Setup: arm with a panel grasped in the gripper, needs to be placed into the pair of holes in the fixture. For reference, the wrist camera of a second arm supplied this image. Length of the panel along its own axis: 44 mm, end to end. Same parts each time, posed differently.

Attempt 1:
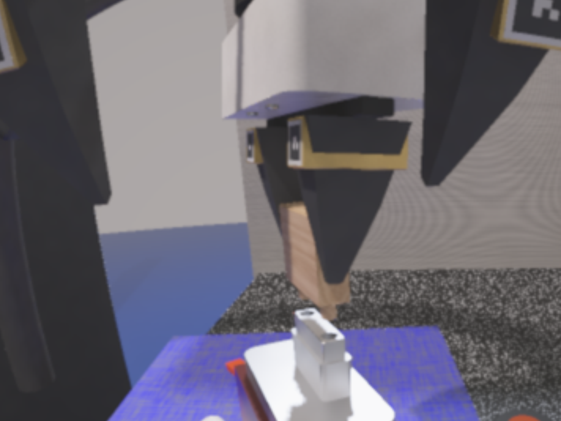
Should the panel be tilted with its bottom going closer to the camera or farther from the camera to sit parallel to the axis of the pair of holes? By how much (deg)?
0°
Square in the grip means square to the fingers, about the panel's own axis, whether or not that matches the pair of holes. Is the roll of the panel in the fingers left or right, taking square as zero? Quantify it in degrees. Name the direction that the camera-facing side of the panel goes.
0°
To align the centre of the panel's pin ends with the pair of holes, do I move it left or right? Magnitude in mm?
0 mm
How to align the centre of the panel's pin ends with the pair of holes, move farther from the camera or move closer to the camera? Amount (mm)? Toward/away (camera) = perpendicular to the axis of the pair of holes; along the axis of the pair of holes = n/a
0 mm
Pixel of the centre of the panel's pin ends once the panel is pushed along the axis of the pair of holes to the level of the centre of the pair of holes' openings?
(317, 323)

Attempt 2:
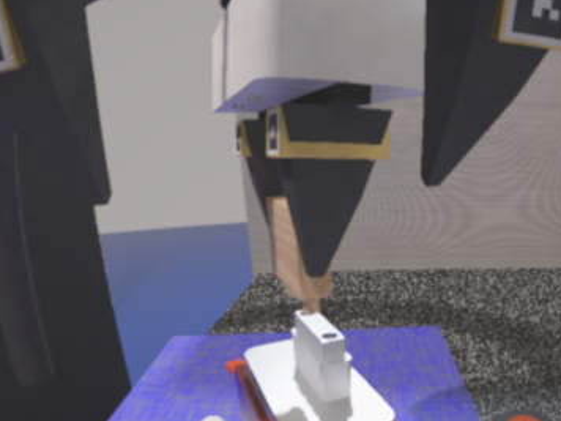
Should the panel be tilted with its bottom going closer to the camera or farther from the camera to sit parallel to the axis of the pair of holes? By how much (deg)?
0°
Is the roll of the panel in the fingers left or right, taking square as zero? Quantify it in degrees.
0°
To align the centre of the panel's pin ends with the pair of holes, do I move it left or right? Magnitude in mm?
right, 7 mm
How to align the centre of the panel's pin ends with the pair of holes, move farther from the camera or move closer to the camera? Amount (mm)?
farther, 2 mm
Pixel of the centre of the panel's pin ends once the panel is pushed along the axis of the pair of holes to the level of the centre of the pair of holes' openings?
(303, 326)

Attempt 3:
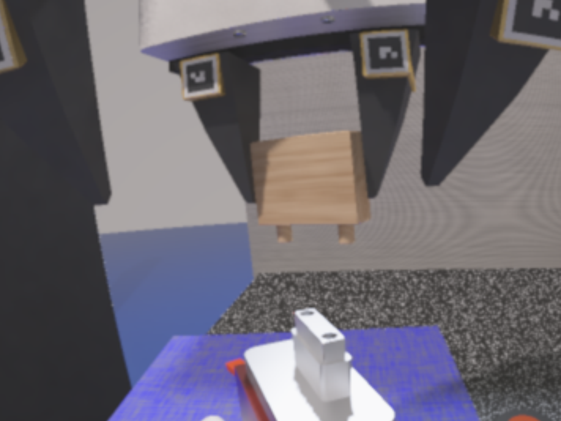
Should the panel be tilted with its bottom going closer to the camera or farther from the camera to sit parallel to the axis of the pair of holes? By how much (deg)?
farther, 2°
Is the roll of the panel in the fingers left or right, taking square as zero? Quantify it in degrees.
left, 16°
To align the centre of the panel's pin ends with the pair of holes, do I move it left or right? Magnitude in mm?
left, 1 mm
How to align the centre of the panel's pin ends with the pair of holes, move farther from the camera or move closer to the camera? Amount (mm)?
farther, 5 mm
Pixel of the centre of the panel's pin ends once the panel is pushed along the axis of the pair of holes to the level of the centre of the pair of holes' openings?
(321, 328)

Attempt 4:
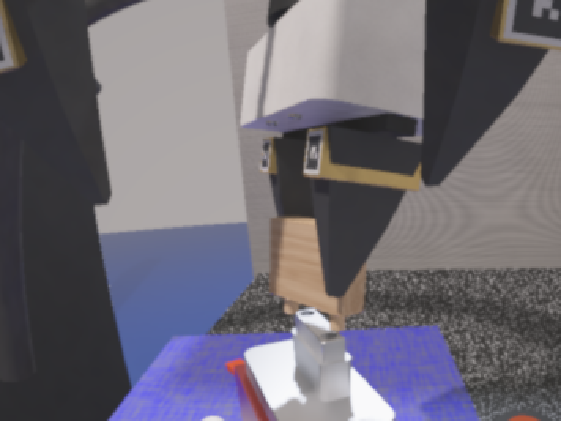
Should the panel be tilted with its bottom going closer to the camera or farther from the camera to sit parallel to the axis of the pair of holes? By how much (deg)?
farther, 3°
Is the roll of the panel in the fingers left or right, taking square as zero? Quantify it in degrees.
right, 24°
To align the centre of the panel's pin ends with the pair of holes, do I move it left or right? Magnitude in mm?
right, 2 mm
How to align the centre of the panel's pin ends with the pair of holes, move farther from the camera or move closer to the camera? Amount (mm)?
farther, 1 mm
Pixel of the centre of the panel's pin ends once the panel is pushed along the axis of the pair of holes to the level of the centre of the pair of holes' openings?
(313, 325)

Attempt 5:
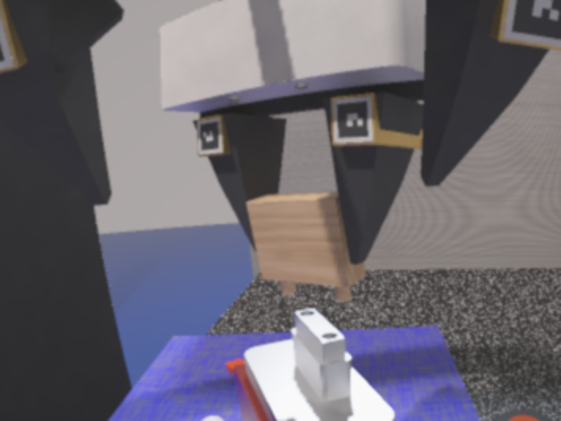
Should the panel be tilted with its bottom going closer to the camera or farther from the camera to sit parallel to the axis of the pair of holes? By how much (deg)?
closer, 2°
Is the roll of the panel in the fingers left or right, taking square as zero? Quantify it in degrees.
0°
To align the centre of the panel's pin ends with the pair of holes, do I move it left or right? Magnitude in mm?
0 mm
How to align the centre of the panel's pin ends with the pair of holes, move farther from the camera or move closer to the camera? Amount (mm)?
farther, 3 mm
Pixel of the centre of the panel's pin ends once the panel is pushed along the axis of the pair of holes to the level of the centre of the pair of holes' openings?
(317, 326)

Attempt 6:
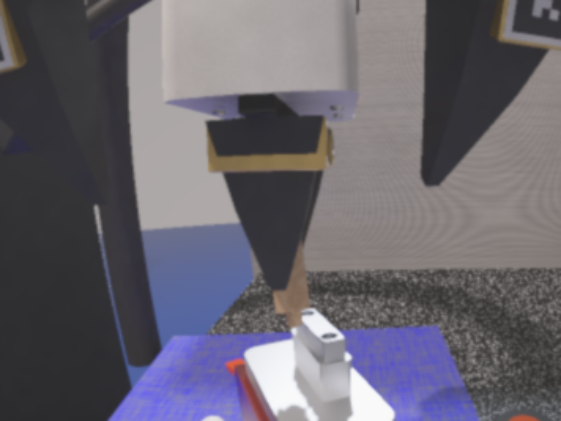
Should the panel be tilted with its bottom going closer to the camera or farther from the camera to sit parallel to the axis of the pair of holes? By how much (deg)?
farther, 1°
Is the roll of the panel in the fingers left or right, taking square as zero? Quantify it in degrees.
right, 9°
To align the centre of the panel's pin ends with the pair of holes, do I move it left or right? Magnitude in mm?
right, 10 mm
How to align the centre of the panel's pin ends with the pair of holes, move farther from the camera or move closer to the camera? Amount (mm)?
farther, 5 mm
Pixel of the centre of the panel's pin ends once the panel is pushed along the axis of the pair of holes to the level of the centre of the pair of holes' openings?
(295, 329)

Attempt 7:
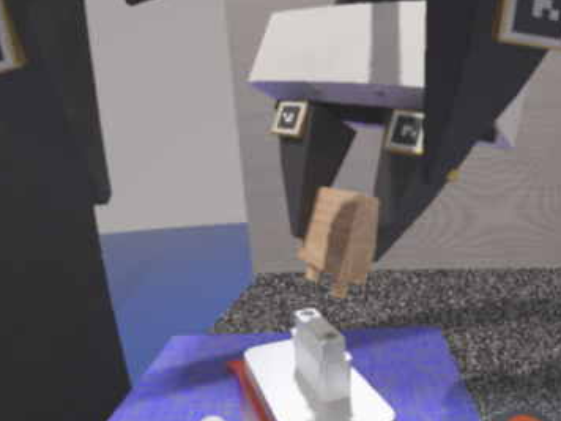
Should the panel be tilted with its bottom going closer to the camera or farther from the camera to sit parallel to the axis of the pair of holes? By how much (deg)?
farther, 8°
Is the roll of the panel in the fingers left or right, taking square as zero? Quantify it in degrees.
left, 27°
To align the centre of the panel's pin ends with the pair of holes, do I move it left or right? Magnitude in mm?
left, 4 mm
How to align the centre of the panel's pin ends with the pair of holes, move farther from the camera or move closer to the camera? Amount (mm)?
closer, 7 mm
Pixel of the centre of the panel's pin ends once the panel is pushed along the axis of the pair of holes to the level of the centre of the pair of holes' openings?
(326, 317)

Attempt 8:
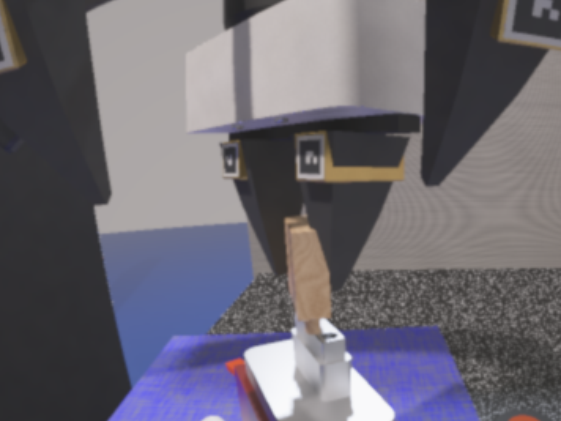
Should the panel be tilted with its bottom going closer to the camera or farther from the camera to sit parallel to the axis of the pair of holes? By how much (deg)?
farther, 2°
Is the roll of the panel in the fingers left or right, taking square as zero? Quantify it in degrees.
left, 29°
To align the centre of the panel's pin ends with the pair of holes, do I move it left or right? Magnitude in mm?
right, 4 mm
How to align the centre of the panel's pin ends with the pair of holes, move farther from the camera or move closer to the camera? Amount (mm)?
farther, 2 mm
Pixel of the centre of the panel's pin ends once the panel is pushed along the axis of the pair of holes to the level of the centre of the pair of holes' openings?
(309, 326)
